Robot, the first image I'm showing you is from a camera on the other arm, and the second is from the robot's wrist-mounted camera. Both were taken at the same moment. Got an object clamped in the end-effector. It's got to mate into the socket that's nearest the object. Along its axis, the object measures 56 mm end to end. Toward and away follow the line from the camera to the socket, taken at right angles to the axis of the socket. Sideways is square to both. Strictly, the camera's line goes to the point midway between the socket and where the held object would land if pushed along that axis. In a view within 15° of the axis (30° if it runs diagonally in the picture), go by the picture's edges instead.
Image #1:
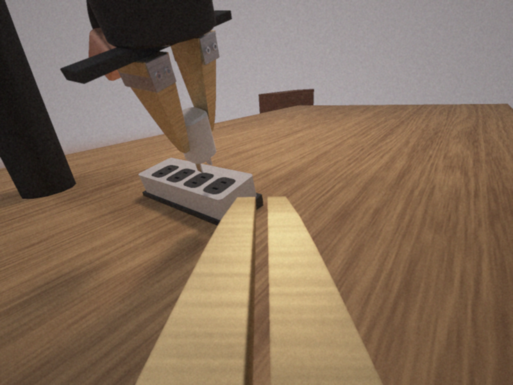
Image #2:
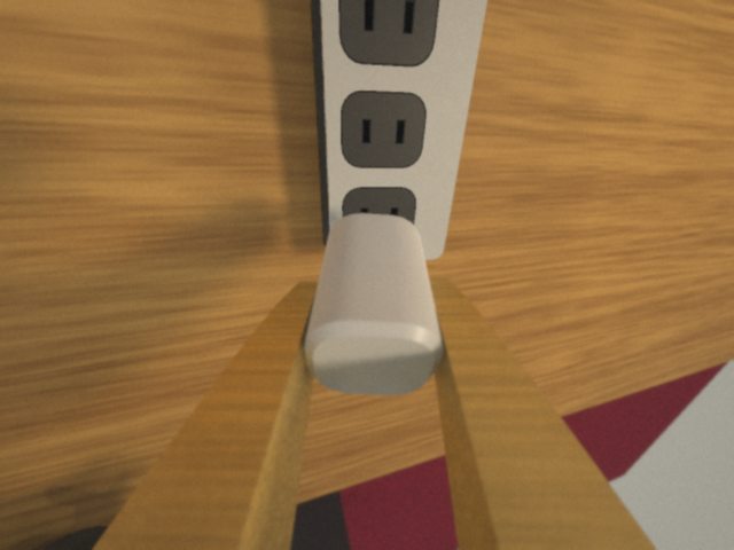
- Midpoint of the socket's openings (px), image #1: (219, 185)
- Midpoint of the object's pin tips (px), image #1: (205, 167)
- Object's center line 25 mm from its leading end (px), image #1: (198, 146)
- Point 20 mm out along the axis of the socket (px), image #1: (214, 167)
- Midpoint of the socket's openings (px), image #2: (379, 217)
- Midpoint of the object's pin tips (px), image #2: (373, 221)
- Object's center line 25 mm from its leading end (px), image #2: (373, 268)
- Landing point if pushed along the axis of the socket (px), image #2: (365, 204)
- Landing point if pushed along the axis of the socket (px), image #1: (211, 187)
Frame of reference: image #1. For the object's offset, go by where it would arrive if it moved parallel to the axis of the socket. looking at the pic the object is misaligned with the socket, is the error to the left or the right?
to the left
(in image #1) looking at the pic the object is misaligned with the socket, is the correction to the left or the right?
to the right
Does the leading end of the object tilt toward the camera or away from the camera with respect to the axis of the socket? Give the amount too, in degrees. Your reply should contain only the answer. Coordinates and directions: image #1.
Away, 15 degrees
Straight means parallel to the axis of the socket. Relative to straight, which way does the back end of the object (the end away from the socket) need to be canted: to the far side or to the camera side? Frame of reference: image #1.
Far side
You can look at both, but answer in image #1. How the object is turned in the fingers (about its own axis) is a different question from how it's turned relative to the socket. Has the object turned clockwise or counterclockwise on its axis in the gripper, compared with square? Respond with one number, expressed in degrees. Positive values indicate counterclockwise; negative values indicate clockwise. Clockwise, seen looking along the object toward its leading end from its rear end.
-6
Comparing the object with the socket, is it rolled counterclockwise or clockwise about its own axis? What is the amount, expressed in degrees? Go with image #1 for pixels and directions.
Clockwise, 1 degree
